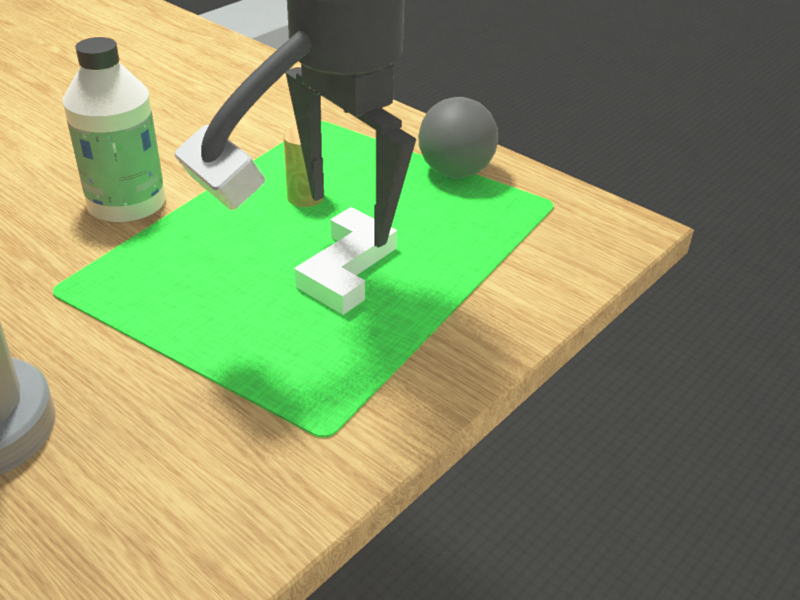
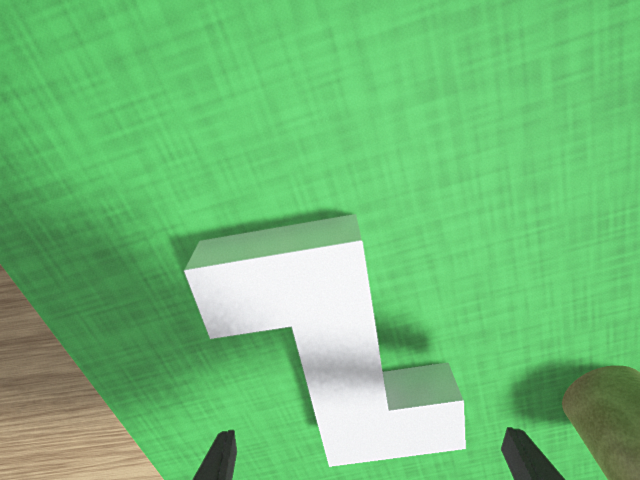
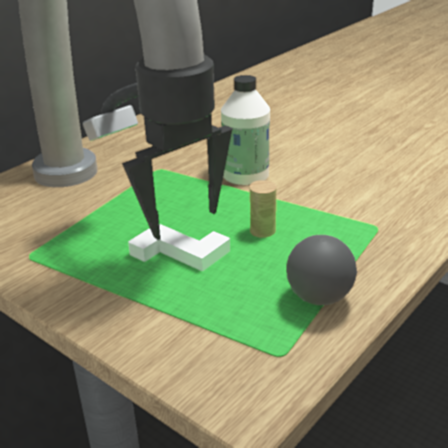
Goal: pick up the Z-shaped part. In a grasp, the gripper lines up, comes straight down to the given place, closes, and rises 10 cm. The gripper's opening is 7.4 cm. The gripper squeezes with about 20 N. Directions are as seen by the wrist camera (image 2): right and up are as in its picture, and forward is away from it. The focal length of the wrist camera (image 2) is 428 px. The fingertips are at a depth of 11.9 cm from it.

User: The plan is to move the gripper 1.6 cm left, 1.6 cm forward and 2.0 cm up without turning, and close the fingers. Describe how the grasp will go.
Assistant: It's held firmly, and lifts cleanly.

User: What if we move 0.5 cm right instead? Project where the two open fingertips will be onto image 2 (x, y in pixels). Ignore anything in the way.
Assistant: (255, 440) and (522, 437)

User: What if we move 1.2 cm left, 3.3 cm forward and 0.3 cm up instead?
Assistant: (221, 387) and (430, 385)

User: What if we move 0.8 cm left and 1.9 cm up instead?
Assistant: (205, 372) and (472, 369)
